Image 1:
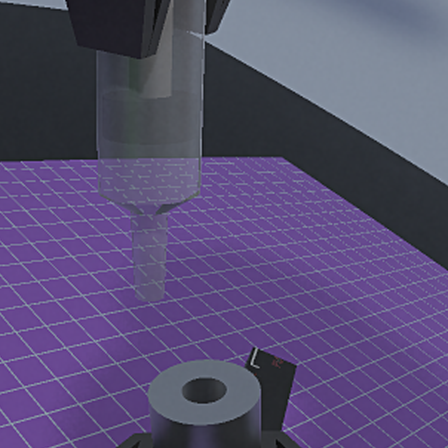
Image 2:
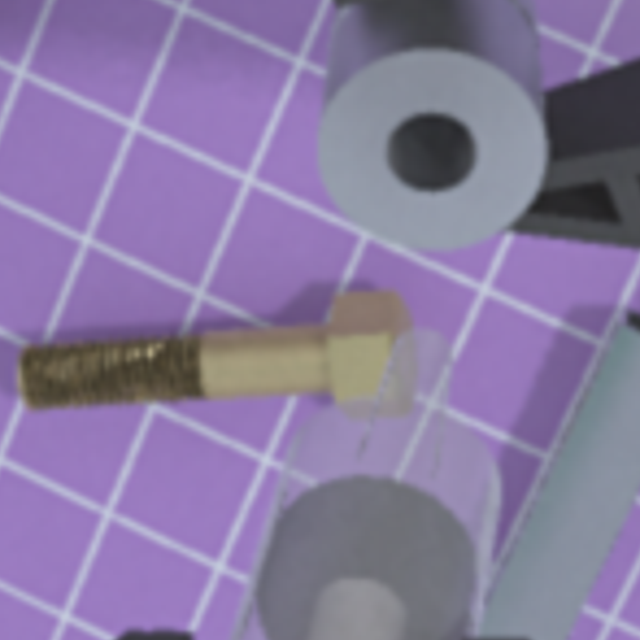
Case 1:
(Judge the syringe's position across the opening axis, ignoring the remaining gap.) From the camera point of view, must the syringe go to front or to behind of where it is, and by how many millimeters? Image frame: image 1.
To front, 4 mm
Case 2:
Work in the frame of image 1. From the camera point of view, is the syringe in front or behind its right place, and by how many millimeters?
Behind, 4 mm
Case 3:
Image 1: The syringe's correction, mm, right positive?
8 mm
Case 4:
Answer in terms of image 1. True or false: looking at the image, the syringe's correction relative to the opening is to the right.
True
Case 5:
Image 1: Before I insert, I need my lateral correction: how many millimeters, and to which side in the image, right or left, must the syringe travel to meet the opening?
8 mm, right
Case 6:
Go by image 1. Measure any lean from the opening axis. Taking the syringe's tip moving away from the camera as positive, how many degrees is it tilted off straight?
-5°
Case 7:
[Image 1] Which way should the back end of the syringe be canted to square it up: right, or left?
It should be canted left.
